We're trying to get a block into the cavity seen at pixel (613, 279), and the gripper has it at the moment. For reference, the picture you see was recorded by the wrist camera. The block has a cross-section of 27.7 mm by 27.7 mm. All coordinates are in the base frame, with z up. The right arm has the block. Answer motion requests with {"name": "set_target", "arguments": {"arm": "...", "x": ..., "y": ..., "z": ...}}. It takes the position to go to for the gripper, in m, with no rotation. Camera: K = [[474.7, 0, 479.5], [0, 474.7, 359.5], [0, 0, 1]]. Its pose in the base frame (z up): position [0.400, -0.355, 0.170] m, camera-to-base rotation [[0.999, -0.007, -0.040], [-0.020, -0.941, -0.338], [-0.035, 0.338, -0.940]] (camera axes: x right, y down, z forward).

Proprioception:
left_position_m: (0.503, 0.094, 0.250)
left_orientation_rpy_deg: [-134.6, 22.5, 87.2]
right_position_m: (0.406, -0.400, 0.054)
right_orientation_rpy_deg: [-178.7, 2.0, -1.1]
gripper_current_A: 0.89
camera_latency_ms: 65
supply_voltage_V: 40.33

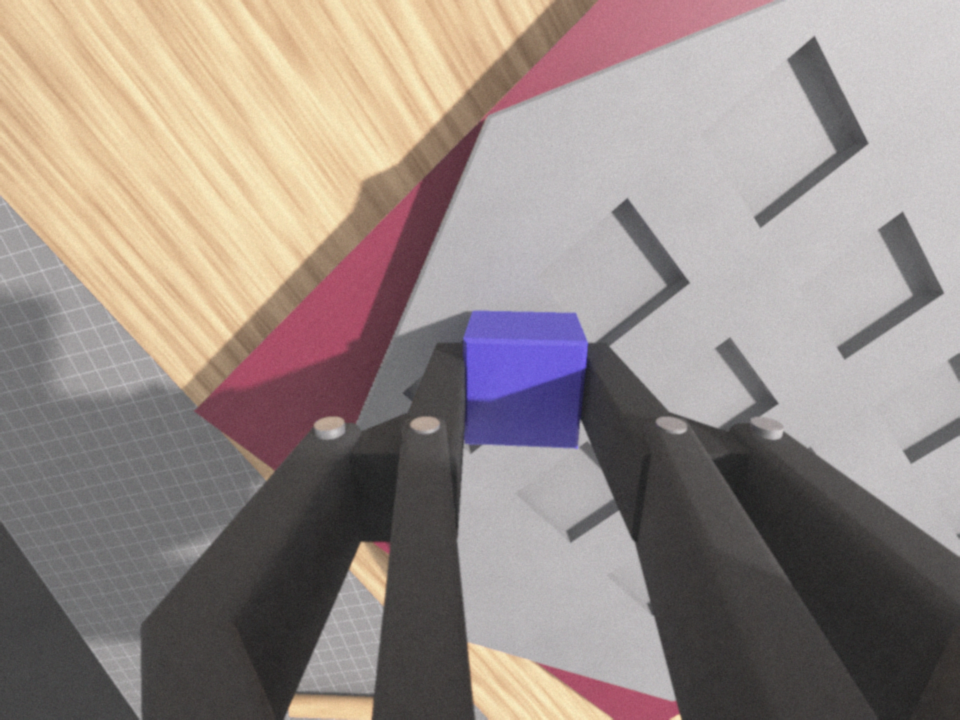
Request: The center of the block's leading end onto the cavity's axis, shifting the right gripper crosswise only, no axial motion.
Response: {"name": "set_target", "arguments": {"arm": "right", "x": 0.431, "y": -0.379, "z": 0.054}}
